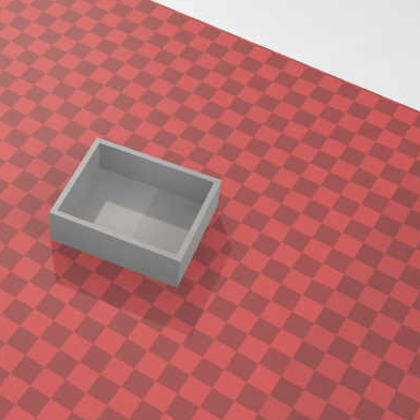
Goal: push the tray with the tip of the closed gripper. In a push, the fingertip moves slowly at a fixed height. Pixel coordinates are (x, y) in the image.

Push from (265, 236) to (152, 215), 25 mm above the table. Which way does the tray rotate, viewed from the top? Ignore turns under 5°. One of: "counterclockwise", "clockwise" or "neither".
clockwise
